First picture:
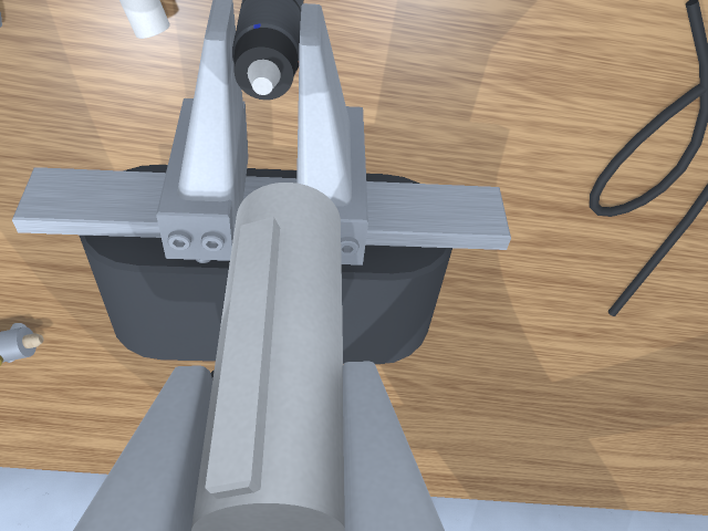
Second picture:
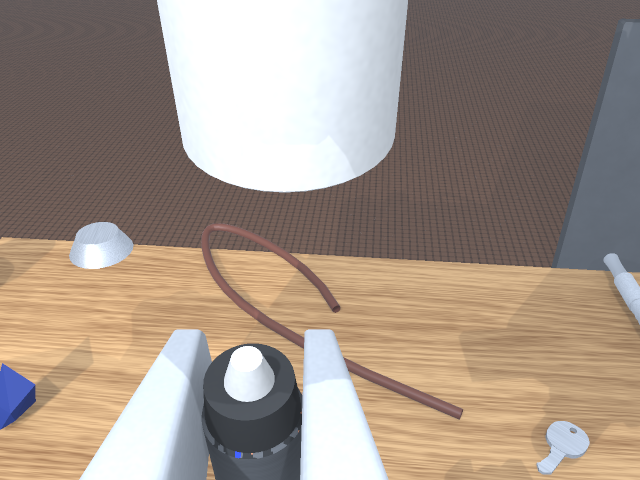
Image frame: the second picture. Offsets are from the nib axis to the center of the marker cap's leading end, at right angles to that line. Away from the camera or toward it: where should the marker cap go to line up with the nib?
Away from it
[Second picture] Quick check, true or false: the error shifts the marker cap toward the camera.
True
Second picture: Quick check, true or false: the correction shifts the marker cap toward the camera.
False
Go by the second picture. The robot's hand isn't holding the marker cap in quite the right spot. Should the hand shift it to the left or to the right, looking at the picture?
It should shift it to the left.
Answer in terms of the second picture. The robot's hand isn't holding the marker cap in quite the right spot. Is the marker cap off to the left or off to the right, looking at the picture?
It's off to the right.
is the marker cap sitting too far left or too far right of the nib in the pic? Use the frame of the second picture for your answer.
too far right
